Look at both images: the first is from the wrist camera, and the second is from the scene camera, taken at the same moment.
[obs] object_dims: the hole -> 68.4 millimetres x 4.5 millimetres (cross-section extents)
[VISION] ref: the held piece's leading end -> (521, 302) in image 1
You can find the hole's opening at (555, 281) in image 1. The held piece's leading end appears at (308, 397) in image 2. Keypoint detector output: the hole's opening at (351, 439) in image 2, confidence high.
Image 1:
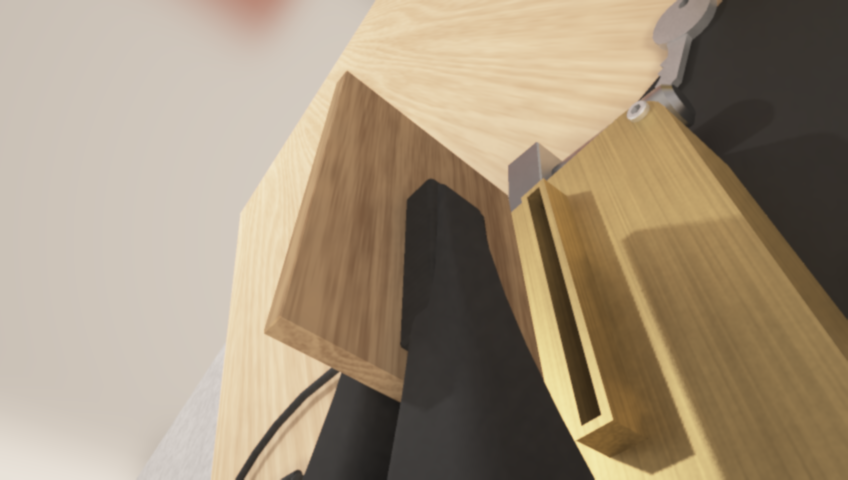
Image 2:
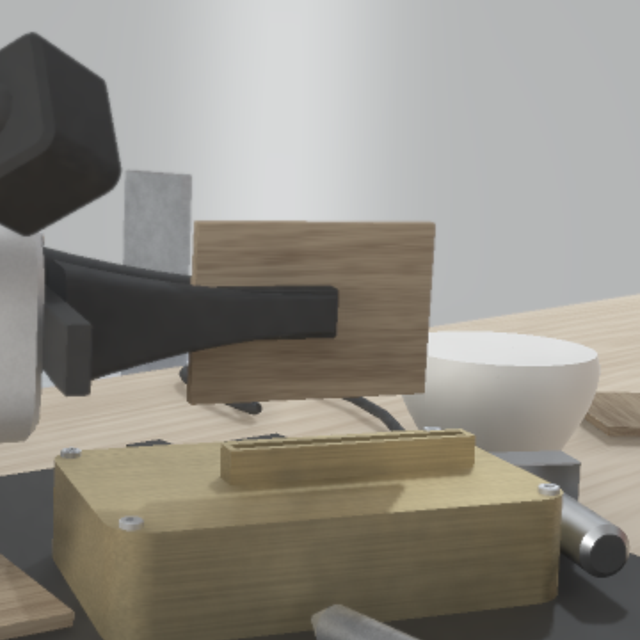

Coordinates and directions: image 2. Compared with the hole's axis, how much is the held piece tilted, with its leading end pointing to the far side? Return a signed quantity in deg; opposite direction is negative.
2
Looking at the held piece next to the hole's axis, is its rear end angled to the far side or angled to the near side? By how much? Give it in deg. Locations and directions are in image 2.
2° to the near side
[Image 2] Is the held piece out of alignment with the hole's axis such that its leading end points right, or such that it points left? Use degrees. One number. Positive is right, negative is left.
-1
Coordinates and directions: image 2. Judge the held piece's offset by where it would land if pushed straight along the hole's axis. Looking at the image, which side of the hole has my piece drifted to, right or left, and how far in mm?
Left, 11.9 mm
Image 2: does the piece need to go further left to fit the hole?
no
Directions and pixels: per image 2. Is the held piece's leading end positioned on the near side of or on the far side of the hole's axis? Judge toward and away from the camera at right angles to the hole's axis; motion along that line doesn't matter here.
near side
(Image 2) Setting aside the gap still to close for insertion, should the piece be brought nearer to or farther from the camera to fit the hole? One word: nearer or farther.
farther
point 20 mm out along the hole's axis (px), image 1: (488, 237)
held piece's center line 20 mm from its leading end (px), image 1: (444, 250)
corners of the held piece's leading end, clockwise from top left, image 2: (186, 401), (418, 390), (424, 393), (190, 405)
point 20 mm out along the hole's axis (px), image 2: (354, 366)
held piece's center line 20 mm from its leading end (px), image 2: (312, 324)
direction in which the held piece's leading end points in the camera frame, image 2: [-0.05, 0.99, 0.14]
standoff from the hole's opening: 11.9 mm
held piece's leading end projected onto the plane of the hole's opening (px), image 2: (307, 441)
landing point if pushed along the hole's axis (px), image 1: (563, 327)
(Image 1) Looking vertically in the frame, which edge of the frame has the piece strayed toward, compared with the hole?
The bottom edge
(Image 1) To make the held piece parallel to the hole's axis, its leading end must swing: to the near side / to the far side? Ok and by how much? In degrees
1° to the near side
